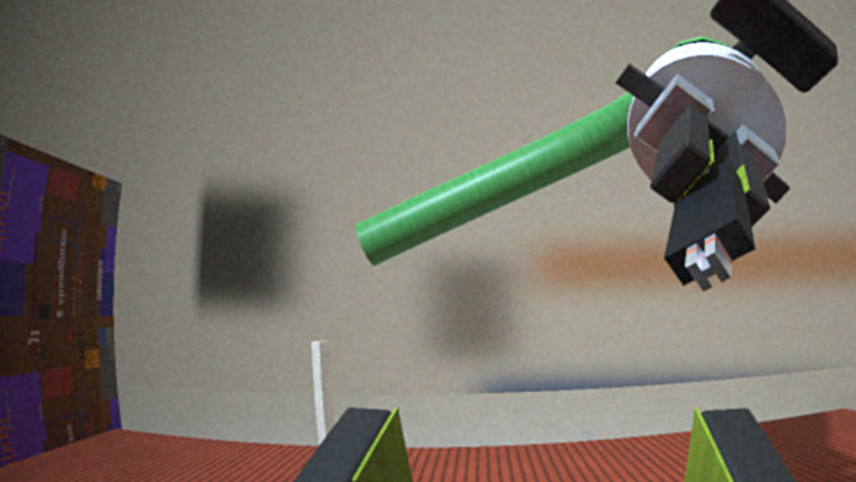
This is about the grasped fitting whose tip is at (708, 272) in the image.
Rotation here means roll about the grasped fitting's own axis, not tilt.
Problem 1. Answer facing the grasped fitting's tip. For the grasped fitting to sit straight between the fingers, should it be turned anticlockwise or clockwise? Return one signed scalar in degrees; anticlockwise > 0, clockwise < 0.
19

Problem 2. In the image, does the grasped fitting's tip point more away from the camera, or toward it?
Toward

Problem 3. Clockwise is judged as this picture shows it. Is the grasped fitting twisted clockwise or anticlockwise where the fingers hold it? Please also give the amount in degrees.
19° clockwise

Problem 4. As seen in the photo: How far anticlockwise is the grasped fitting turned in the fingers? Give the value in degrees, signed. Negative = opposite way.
-19
